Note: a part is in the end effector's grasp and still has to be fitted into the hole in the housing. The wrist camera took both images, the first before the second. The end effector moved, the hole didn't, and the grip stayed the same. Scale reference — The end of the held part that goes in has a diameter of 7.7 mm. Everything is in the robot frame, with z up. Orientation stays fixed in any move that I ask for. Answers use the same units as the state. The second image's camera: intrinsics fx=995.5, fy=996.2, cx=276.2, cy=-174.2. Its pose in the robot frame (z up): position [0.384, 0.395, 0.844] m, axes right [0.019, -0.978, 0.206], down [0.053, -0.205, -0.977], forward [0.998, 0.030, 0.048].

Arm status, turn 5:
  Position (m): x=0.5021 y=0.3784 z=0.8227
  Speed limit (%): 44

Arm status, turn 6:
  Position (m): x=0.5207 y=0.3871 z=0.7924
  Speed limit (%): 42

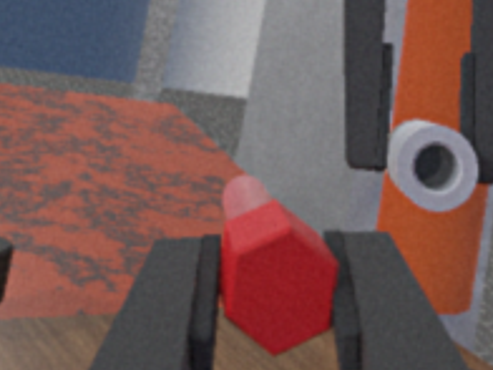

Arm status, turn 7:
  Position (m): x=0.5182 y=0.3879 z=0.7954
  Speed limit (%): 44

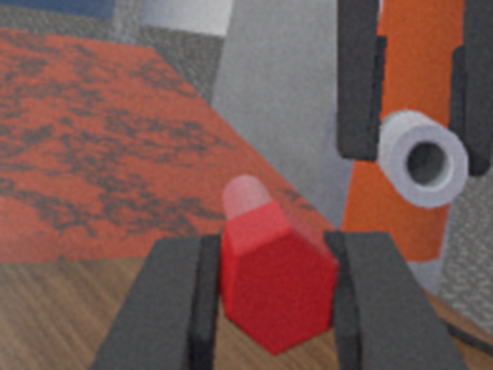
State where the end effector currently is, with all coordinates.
x=0.5182 y=0.3879 z=0.7954
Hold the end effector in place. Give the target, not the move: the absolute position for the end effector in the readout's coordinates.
x=0.5182 y=0.3879 z=0.7954
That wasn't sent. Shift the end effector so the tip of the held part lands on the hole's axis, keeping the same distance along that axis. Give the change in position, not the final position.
x=0.0013 y=-0.0336 z=0.0095
